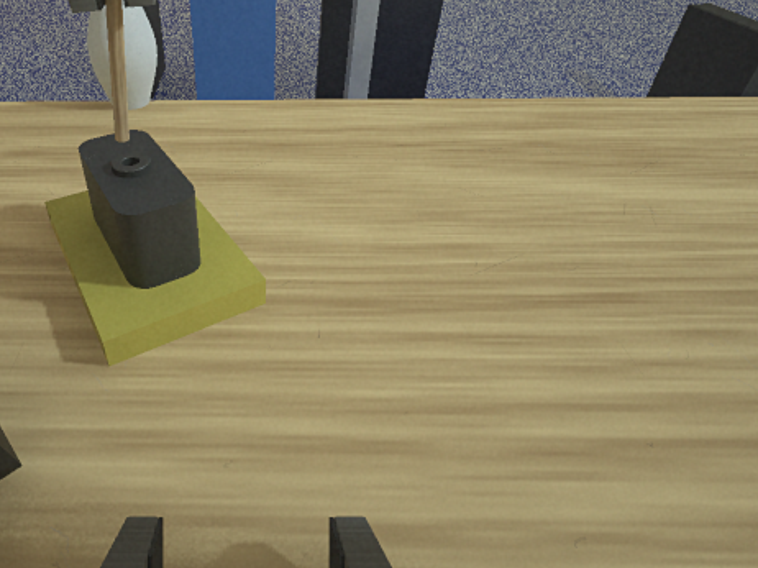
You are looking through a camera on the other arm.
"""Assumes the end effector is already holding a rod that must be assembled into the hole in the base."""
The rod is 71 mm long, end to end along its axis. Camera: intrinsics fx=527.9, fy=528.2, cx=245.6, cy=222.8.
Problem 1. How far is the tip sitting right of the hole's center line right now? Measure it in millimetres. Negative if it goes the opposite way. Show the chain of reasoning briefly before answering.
Tip at (122, 139), hole at (130, 161)
Gap along the axis ≈ 11.0 mm
Pushed straight in, it lands at (126, 163)
Its miss has a component of 4.2 px left
Scale that way ≈ 2.52 px/mm
Offset = 4.2 / 2.52 = 1.7 mm
So: -1.7
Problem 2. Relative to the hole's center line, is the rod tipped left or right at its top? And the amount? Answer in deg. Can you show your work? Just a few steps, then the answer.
Tip at (122, 139)
50 mm back along its center line: (114, 6)
If it were straight, that would be at (99, 4)
The difference has a component of 14.2 px right
At about 3.07 px/mm, that's 14.2 / 3.07 = 4.6 mm
Its top leans asin(4.6 / 50) = 5° that way, so its tip points left
So: right, 5°
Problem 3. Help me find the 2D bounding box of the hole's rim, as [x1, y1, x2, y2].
[121, 156, 139, 165]
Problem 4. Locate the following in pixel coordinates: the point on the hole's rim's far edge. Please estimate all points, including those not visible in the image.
(129, 157)
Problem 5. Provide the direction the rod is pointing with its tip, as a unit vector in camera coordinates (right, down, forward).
[-0.09, 0.78, 0.62]
